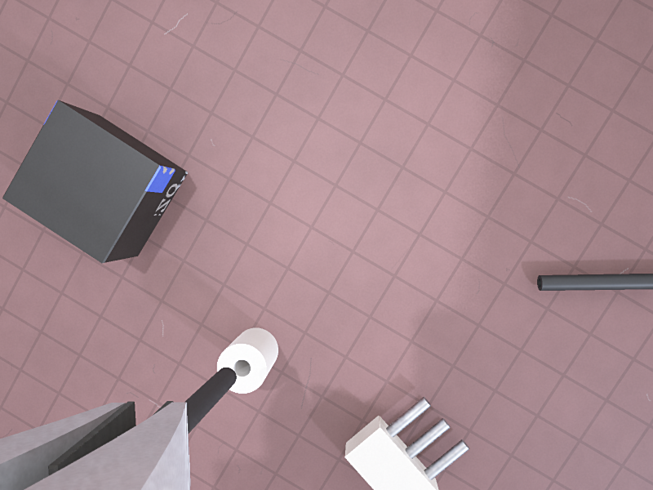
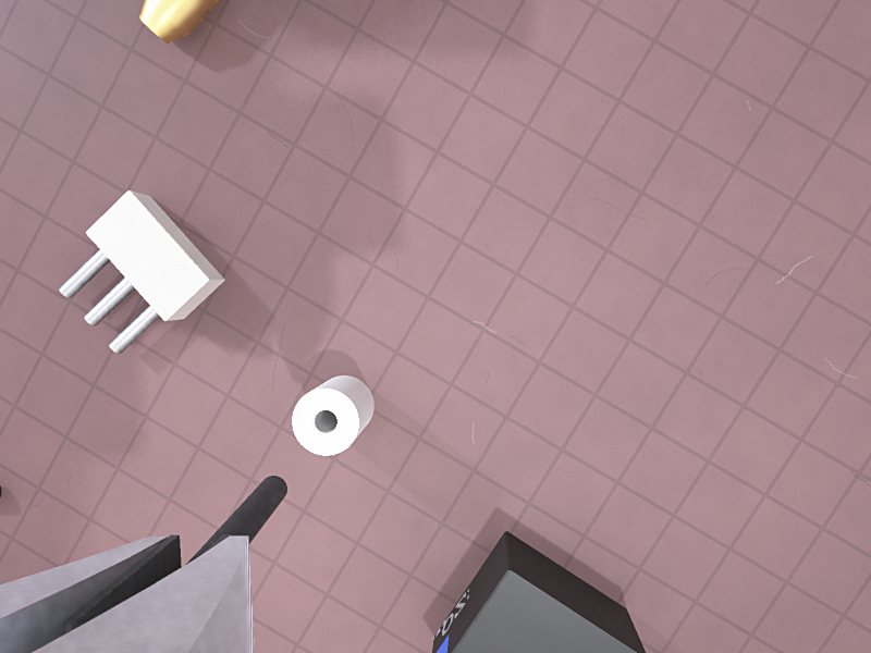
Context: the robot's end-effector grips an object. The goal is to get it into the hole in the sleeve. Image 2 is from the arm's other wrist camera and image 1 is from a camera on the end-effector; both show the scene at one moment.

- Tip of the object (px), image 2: [273, 488]
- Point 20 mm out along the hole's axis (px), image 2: [307, 437]
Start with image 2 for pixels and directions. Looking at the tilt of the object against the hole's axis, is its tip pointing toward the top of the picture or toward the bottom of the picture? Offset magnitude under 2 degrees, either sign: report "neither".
neither
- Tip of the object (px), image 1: [226, 377]
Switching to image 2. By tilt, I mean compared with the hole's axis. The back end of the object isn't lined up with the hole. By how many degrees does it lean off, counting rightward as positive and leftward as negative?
+3°
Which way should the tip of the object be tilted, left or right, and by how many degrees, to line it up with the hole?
Right, 3 degrees
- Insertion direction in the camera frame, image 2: [0.07, -0.06, 1.00]
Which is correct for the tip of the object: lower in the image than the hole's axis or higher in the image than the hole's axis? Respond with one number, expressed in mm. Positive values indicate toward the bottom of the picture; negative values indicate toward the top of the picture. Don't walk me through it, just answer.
+8.6
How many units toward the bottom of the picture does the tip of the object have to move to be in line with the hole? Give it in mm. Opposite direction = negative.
-8.6
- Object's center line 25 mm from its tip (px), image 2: [242, 527]
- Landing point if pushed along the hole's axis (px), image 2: [312, 451]
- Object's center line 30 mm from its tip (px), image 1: [189, 414]
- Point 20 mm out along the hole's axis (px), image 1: [228, 386]
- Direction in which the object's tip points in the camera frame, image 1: [0.13, -0.06, 0.99]
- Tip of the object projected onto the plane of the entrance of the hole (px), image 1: [251, 346]
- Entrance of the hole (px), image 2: [325, 422]
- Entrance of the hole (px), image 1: [241, 368]
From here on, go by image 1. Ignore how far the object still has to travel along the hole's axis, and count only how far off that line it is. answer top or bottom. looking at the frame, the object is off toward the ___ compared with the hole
top
